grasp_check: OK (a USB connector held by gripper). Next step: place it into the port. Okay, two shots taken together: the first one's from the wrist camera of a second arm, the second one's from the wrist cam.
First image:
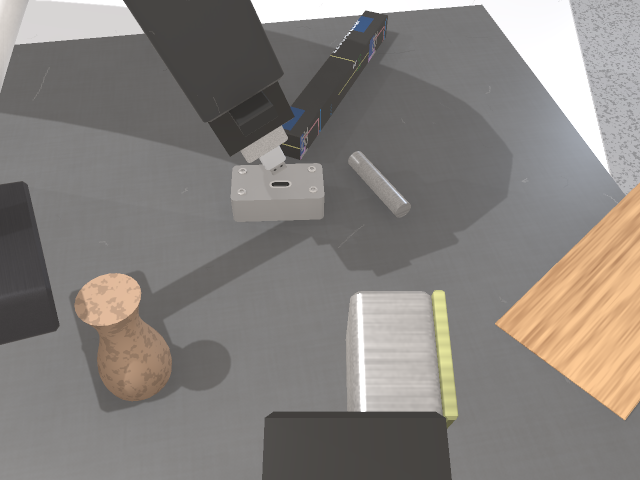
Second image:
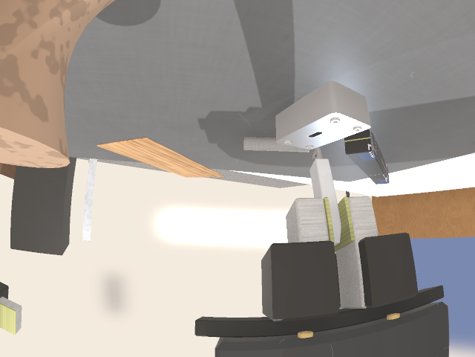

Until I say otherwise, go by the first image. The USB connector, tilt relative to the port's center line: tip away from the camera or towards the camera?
away
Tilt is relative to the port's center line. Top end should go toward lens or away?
away
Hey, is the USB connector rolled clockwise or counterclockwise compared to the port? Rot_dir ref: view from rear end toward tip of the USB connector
counterclockwise
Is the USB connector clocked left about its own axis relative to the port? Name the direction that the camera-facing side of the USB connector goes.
no
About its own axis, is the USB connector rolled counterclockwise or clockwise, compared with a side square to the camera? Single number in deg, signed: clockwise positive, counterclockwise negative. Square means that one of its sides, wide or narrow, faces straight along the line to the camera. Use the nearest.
-3.5
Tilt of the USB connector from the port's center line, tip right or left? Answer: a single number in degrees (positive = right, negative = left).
+18.8
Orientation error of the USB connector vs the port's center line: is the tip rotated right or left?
right
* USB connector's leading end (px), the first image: [279, 170]
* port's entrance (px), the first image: [280, 184]
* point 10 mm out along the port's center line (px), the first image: [279, 169]
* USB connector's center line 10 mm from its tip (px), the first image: [272, 157]
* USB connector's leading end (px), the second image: [316, 152]
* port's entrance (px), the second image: [315, 134]
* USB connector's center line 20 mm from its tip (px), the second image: [323, 189]
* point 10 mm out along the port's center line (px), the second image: [316, 153]
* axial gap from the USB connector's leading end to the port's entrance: 9.2 mm
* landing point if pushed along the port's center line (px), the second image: [315, 134]
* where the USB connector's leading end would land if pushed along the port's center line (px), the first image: [280, 184]
